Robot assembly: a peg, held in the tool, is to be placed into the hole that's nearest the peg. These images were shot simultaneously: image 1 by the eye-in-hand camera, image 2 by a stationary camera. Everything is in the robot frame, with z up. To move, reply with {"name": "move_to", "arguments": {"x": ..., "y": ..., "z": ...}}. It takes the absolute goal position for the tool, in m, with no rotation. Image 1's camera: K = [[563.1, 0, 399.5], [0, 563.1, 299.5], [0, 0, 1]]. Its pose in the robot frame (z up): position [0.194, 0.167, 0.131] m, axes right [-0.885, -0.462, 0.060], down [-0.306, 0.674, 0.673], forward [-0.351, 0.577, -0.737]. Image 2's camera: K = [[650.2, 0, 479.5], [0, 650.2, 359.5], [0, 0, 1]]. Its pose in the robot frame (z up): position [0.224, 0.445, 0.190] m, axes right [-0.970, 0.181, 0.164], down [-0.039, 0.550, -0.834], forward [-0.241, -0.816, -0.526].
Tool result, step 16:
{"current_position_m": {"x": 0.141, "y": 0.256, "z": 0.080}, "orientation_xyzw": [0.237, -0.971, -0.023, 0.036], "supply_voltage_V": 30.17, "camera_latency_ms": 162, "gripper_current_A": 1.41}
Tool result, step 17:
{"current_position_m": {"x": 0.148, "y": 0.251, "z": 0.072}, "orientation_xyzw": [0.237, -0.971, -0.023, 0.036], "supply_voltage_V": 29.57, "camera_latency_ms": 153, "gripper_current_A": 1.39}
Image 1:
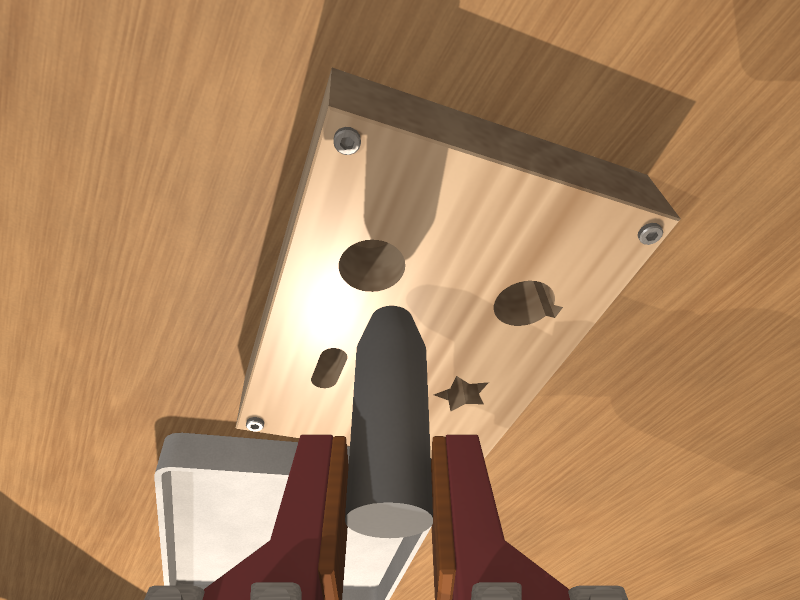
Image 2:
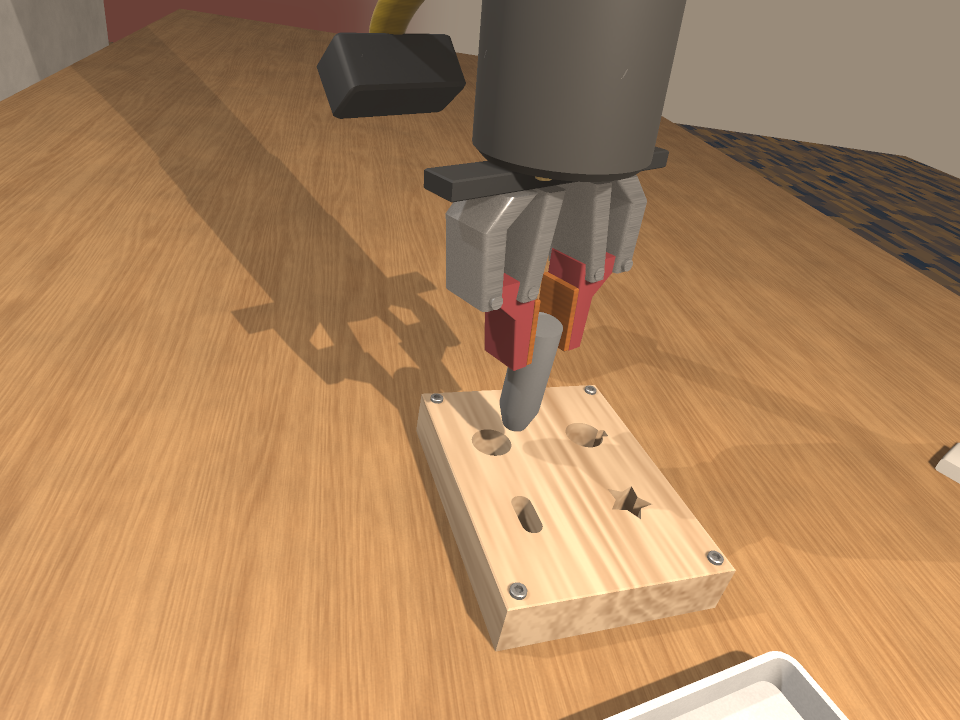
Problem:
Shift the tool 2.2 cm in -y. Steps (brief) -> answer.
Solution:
Now at {"x": 0.148, "y": 0.251, "z": 0.072}
Move by {"x": 0.000, "y": -0.022, "z": 0.000}
x: 0.148 + 0.000 = 0.148
y: 0.251 - 0.022 = 0.229
z: 0.072 + 0.000 = 0.072
So: {"name": "move_to", "arguments": {"x": 0.148, "y": 0.229, "z": 0.072}}
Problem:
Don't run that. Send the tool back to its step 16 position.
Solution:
{"name": "move_to", "arguments": {"x": 0.141, "y": 0.256, "z": 0.080}}
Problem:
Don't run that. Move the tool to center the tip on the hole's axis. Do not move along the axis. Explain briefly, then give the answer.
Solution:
Now at {"x": 0.148, "y": 0.251, "z": 0.072}
Move by {"x": 0.007, "y": -0.003, "z": 0.000}
x: 0.148 + 0.007 = 0.155
y: 0.251 - 0.003 = 0.248
z: 0.072 + 0.000 = 0.072
So: {"name": "move_to", "arguments": {"x": 0.155, "y": 0.248, "z": 0.072}}
